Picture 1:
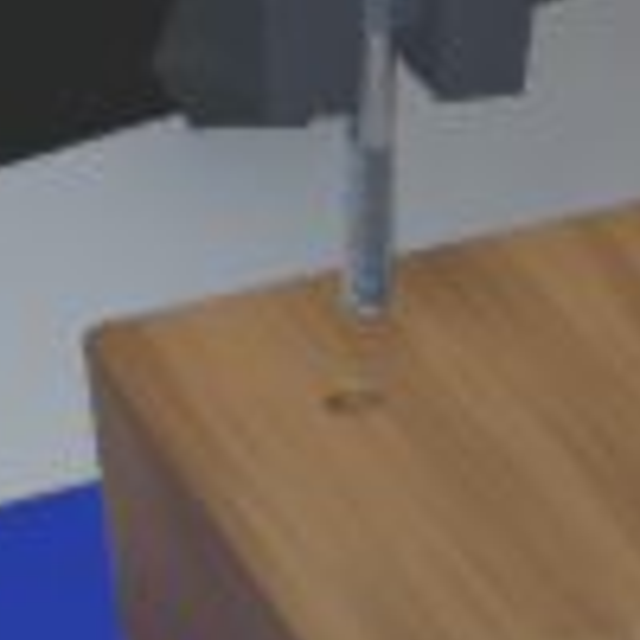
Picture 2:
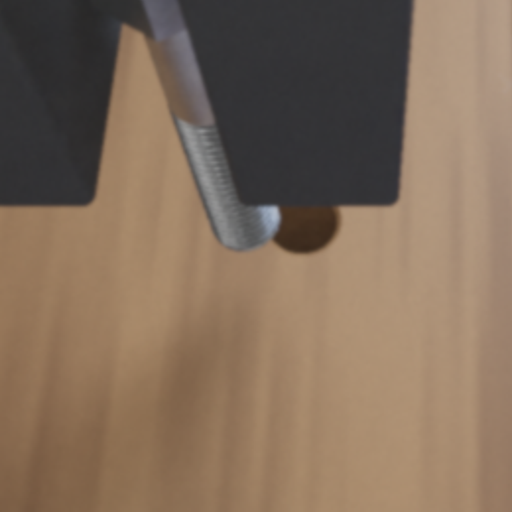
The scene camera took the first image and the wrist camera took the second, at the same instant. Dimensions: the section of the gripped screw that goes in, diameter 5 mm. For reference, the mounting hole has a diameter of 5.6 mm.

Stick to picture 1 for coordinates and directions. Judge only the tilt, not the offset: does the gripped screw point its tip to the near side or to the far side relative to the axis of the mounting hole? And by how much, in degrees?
Near side, 2 degrees
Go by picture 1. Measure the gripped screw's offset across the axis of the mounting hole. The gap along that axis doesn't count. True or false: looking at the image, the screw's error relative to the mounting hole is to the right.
True
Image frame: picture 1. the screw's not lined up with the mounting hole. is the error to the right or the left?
to the right
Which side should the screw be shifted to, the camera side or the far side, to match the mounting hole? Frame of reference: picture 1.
The camera side, 5.5 mm.
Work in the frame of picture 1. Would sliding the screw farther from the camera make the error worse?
Yes
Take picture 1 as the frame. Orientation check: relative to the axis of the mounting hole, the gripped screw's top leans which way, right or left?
Right
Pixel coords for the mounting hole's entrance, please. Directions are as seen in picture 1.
(354, 399)
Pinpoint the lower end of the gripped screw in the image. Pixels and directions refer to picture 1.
(367, 300)
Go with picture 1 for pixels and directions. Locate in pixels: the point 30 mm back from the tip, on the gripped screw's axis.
(371, 22)
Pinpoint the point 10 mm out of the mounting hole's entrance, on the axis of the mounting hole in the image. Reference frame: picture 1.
(347, 312)
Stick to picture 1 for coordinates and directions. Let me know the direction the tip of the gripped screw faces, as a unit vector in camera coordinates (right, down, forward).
[-0.10, 0.85, 0.52]
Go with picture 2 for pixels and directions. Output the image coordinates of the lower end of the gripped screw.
(245, 223)
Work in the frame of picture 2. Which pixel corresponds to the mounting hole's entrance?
(302, 220)
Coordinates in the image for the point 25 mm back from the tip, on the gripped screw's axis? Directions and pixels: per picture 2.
(186, 30)
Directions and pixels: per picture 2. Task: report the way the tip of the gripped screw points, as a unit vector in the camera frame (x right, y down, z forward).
[0.00, 0.52, 0.85]
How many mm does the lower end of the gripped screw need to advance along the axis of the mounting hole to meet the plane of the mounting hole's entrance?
8.1 mm
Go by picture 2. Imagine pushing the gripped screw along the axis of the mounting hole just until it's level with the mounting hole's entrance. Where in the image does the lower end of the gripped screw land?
(250, 271)
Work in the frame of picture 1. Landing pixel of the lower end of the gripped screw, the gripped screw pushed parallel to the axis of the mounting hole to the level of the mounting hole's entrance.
(373, 370)
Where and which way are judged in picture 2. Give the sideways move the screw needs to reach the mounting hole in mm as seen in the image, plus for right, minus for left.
+4.2 mm
